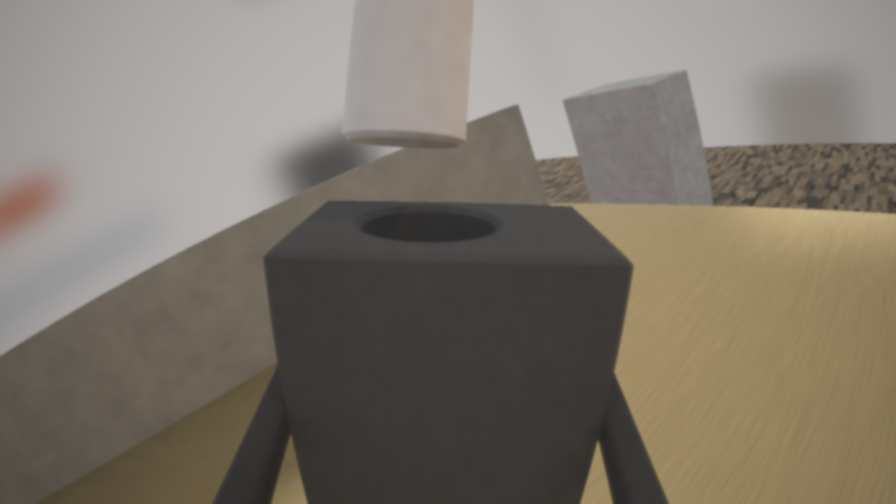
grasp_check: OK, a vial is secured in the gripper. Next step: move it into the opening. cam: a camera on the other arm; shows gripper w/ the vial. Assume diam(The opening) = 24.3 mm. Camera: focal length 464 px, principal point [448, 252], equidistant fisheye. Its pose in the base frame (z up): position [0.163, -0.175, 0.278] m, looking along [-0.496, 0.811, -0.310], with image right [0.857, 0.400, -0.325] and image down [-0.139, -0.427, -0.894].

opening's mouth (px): [428, 220]
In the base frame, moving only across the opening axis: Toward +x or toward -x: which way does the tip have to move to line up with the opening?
+x
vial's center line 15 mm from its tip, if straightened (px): [404, 60]
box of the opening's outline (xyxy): [360, 206, 496, 240]
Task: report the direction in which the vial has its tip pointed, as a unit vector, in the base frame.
[-0.26, -0.34, -0.91]
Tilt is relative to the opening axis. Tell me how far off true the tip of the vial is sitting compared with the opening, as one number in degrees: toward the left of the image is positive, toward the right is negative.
3°
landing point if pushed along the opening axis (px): [403, 215]
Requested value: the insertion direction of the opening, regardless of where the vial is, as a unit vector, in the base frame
[-0.30, -0.16, -0.94]
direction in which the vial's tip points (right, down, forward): [-0.06, 0.99, 0.14]
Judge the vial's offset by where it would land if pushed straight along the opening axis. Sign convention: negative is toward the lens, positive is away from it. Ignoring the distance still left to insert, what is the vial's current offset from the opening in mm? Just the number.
3.6
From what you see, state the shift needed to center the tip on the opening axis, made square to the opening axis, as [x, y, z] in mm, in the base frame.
[5.5, -1.1, -1.6]
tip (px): [403, 143]
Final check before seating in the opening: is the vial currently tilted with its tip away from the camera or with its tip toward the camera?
It is tilted with its tip 10° toward the camera.
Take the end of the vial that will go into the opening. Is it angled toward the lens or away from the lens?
Toward the lens
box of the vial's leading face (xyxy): [348, 136, 458, 148]
